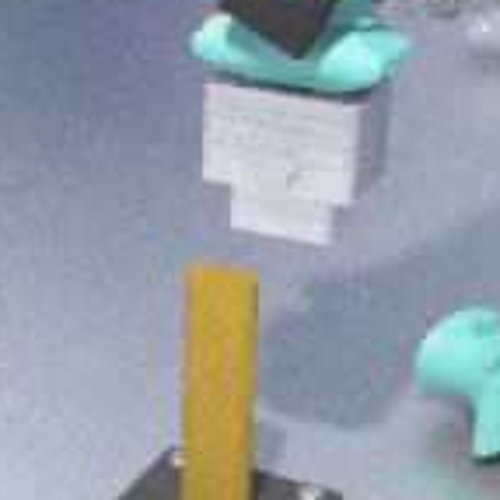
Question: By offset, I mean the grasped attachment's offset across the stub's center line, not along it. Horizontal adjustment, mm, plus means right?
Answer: -13 mm

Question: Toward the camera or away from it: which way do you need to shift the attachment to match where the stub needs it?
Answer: Toward
